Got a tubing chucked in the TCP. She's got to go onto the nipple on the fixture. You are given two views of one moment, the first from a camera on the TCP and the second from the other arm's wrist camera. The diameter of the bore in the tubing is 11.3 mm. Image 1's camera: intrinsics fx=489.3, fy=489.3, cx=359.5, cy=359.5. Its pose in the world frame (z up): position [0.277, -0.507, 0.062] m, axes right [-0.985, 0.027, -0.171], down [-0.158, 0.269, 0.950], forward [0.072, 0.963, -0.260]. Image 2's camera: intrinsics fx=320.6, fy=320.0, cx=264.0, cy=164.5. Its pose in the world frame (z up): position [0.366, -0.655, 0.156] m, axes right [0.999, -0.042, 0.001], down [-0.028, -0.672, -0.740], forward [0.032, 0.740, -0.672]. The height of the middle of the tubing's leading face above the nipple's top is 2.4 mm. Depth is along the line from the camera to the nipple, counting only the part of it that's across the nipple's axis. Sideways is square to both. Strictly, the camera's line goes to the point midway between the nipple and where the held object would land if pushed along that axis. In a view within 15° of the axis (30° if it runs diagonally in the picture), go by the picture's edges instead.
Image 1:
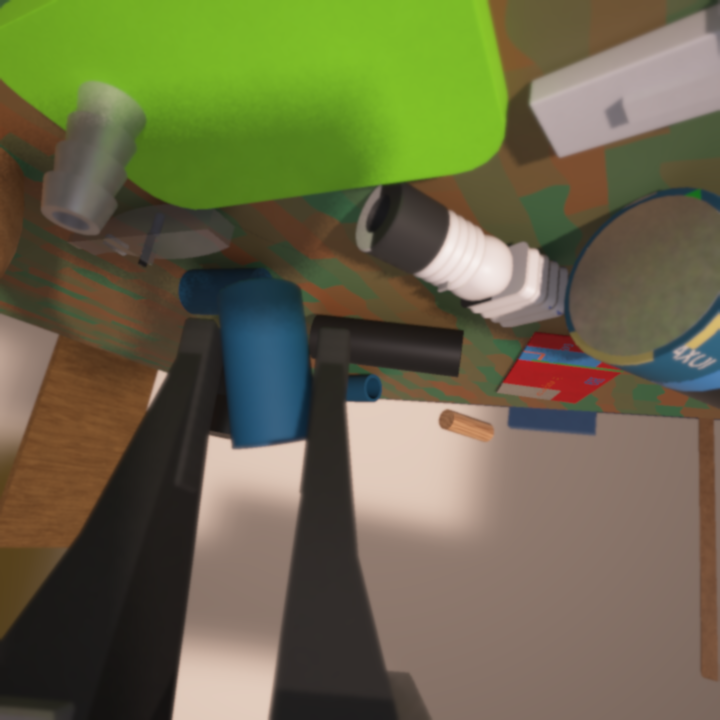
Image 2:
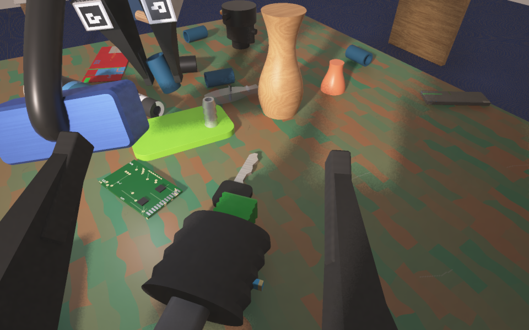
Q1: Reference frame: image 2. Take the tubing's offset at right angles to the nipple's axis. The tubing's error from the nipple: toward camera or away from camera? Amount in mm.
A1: Away from camera, 18.9 mm.

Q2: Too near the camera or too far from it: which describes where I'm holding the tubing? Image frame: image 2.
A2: Too far from it.

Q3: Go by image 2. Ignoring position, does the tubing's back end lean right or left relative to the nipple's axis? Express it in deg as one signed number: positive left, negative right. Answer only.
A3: 17

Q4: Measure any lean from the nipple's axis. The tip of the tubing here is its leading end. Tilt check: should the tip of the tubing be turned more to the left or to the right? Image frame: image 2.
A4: left

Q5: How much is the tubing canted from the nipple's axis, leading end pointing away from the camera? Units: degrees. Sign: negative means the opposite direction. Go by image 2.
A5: -8
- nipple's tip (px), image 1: (71, 221)
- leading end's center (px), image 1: (259, 293)
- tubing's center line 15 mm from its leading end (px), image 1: (269, 373)
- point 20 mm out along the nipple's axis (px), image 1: (28, 337)
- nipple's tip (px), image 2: (208, 99)
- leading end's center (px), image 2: (172, 89)
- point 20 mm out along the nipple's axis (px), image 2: (205, 75)
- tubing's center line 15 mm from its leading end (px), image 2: (162, 71)
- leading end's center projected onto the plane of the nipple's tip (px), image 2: (173, 91)
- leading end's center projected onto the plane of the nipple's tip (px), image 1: (262, 281)
